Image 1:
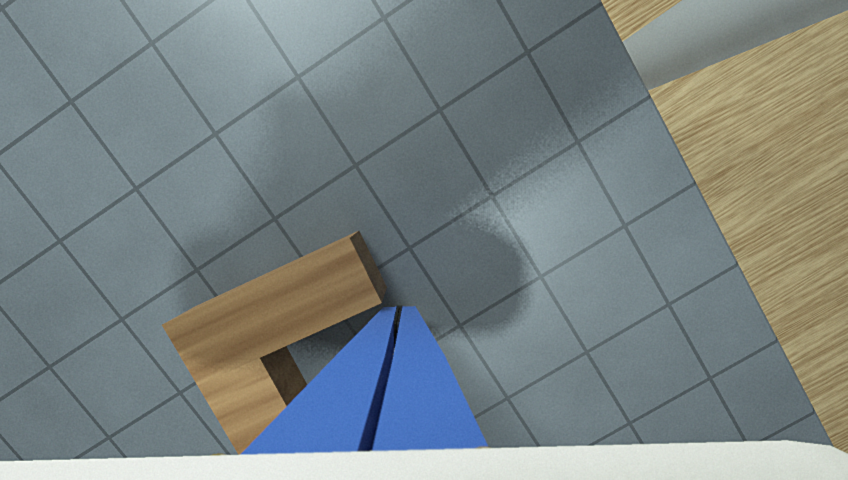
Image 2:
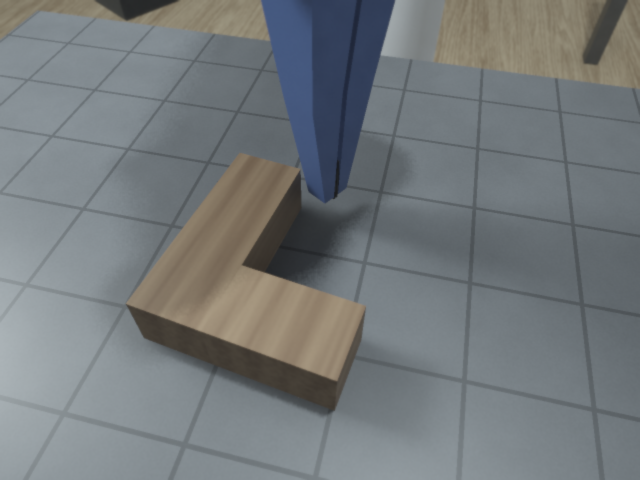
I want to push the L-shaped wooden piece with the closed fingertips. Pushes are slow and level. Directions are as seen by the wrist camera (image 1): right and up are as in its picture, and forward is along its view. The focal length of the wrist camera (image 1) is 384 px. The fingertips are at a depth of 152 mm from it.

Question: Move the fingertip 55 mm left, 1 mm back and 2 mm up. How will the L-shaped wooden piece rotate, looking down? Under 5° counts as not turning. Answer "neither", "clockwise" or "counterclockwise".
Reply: counterclockwise

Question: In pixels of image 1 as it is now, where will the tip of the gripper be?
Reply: [259, 311]

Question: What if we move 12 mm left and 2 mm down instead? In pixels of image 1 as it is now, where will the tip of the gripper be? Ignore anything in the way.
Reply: [370, 321]

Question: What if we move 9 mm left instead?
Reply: [378, 316]
